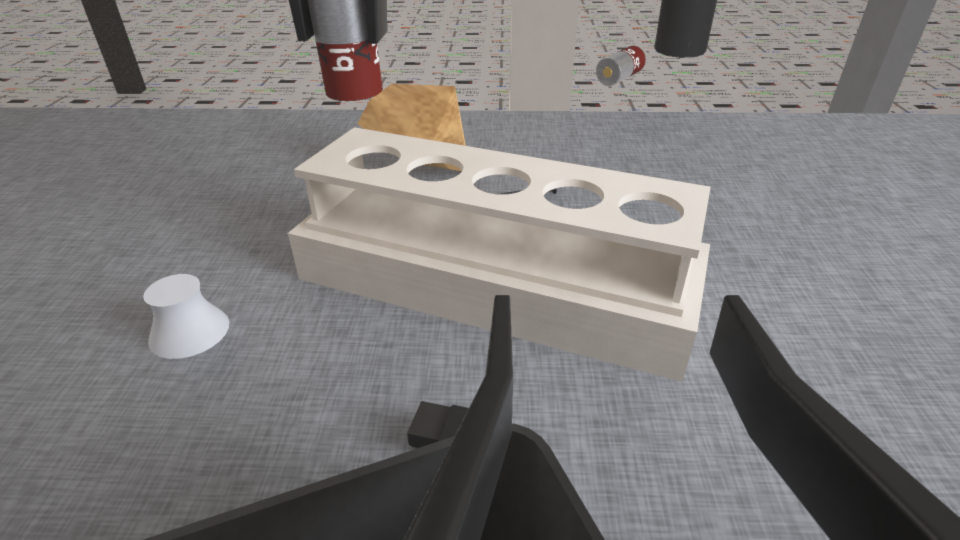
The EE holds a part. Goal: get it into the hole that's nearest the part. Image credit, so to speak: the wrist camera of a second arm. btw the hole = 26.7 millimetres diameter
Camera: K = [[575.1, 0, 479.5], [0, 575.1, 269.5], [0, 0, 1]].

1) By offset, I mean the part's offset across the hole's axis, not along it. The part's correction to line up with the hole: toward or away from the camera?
Toward
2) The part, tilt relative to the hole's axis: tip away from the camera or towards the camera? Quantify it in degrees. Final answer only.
1 deg towards
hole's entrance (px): (373, 156)
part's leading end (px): (354, 91)
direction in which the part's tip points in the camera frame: [0.03, 0.80, 0.59]
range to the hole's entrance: 29.1 cm
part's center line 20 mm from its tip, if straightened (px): (348, 46)
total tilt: 1 deg
